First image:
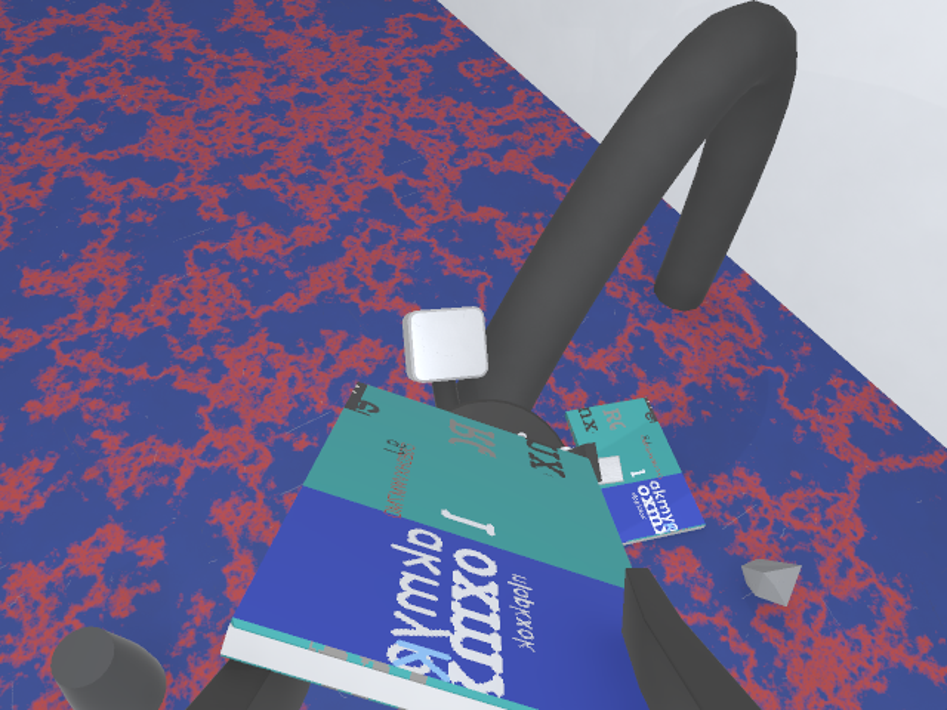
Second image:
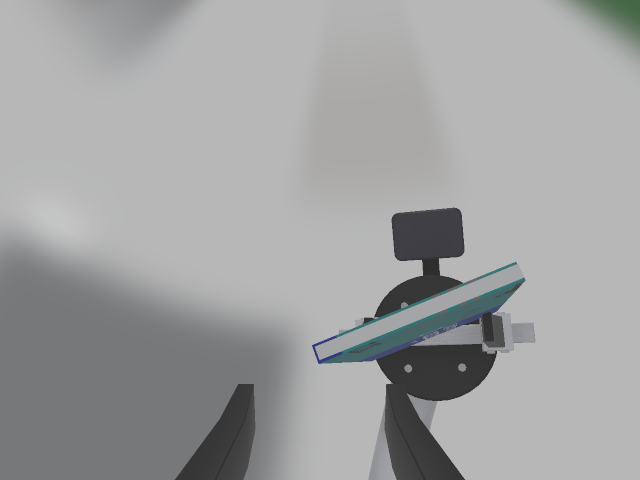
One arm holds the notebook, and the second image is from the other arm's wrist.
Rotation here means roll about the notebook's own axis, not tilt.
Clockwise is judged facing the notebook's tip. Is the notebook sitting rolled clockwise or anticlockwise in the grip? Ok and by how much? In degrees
anticlockwise, 19 degrees
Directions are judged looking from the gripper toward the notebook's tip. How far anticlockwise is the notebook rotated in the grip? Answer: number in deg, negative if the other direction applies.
-19
